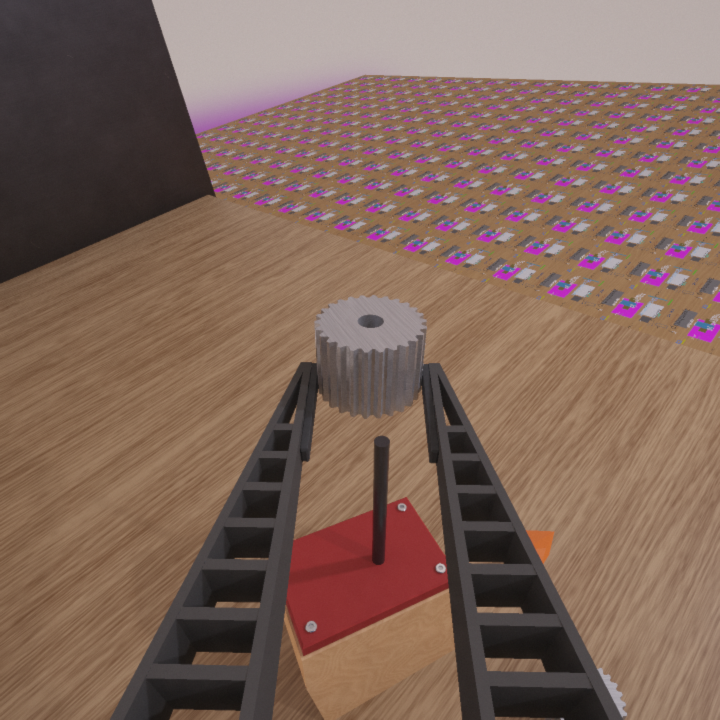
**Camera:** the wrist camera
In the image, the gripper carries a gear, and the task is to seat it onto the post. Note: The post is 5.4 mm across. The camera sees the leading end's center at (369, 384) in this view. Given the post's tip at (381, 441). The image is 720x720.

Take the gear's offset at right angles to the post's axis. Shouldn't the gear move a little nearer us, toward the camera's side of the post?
No
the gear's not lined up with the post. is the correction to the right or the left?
to the right
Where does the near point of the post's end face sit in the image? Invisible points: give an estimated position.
(381, 447)
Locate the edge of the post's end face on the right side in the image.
(389, 441)
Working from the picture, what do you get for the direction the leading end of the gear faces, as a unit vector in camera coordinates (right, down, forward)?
[-0.01, 0.82, 0.57]
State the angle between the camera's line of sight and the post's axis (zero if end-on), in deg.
45
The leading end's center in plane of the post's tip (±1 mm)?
no
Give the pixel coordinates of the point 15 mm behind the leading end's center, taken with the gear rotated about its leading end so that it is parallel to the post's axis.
(369, 341)
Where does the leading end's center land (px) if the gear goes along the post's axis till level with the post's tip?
(368, 455)
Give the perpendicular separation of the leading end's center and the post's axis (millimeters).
7.9
